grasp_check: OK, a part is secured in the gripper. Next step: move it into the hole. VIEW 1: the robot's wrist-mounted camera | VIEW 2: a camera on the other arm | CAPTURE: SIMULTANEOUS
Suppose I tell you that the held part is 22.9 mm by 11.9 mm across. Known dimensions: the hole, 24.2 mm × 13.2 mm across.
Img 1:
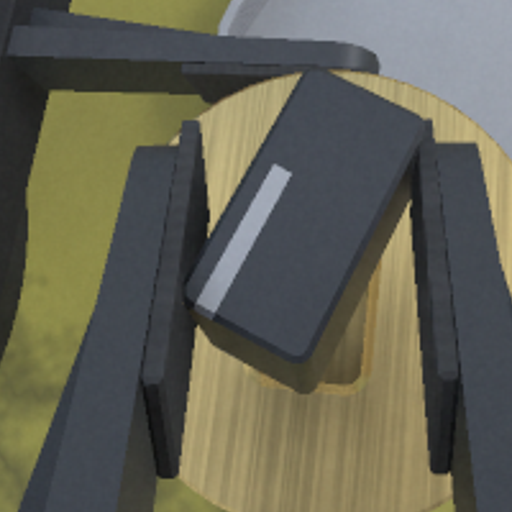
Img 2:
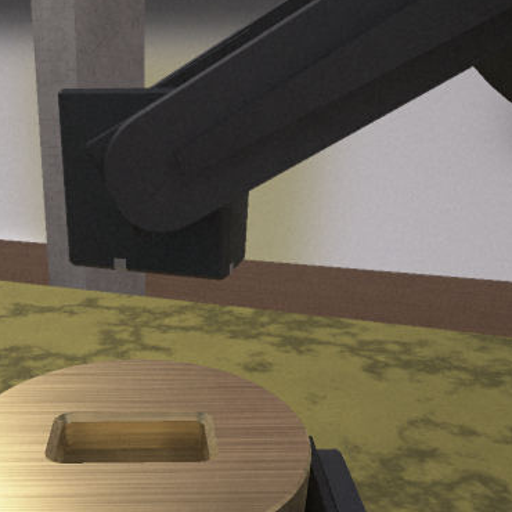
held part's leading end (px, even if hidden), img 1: (312,263)
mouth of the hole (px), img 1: (316,277)
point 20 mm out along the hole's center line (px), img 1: (313,240)
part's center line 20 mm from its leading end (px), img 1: (307,211)
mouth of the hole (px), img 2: (132,435)
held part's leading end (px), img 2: (157,262)
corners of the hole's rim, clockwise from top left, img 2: (62,415), (203,414), (211,457), (51,458)
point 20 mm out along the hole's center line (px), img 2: (129,318)
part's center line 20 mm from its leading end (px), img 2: (157,108)
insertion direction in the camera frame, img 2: [0.01, 0.90, 0.43]
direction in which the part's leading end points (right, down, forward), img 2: [0.01, 0.90, 0.43]
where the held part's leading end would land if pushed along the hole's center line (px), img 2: (158,432)
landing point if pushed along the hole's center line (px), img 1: (317,313)
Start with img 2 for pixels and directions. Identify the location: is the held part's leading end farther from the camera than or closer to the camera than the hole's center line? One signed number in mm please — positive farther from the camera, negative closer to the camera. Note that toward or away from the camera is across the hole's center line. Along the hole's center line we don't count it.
+0.6
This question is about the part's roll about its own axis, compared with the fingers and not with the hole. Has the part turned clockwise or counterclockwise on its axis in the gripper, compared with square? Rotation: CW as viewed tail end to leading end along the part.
clockwise
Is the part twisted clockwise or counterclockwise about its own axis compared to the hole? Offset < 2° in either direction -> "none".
clockwise
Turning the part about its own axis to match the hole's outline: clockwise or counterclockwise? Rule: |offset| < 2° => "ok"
counterclockwise
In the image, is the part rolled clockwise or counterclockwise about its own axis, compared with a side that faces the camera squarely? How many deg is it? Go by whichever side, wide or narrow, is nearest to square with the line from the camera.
clockwise, 21°
